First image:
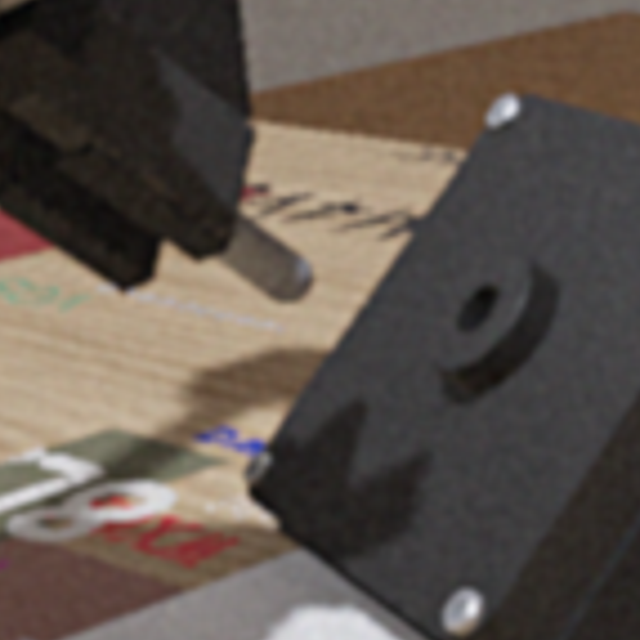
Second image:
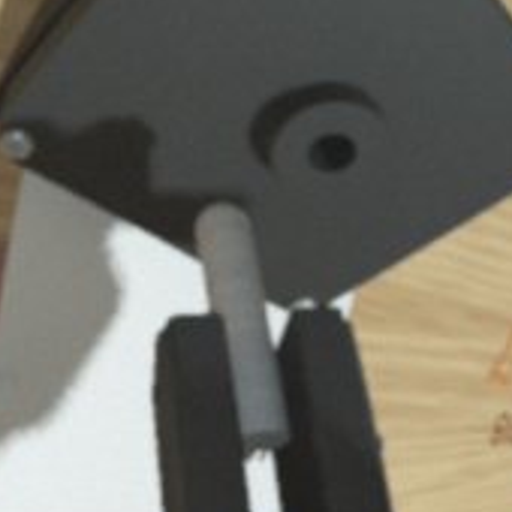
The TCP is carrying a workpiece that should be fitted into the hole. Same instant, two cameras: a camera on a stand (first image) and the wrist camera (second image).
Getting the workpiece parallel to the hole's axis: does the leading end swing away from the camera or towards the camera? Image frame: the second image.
away
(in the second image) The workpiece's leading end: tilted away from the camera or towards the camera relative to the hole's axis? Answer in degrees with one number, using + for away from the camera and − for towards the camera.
-7
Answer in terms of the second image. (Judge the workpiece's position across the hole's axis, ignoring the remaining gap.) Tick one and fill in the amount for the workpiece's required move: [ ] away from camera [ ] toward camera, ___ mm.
Away from camera, 7.4 mm
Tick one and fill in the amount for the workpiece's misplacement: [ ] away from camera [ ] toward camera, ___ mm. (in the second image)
Toward camera, 7.4 mm
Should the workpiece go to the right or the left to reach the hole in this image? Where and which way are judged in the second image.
The right
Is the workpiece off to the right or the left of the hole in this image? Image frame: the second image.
The left
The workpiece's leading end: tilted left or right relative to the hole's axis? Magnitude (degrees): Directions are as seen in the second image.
left, 5°
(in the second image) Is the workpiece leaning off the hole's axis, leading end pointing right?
no
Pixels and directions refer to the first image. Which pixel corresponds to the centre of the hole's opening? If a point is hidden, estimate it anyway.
(477, 308)
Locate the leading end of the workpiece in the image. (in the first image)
(305, 291)
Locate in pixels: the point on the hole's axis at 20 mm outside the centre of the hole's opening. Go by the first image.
(387, 241)
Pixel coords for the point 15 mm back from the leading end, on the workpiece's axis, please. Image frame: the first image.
(241, 244)
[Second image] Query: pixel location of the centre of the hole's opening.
(332, 153)
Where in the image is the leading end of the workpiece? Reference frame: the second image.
(219, 210)
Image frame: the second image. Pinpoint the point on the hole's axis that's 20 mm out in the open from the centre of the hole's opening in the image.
(350, 230)
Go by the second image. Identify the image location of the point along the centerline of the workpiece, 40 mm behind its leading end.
(258, 439)
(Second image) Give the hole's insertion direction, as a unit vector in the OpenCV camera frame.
[0.05, -0.85, 0.53]
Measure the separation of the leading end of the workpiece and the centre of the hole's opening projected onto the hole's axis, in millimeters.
18.2 mm
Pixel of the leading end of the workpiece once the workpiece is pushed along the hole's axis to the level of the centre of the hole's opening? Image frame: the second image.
(214, 140)
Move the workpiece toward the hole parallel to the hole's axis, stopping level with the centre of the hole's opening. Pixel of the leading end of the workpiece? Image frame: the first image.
(386, 348)
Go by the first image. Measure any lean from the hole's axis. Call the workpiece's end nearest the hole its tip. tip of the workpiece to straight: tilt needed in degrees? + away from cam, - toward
-8°
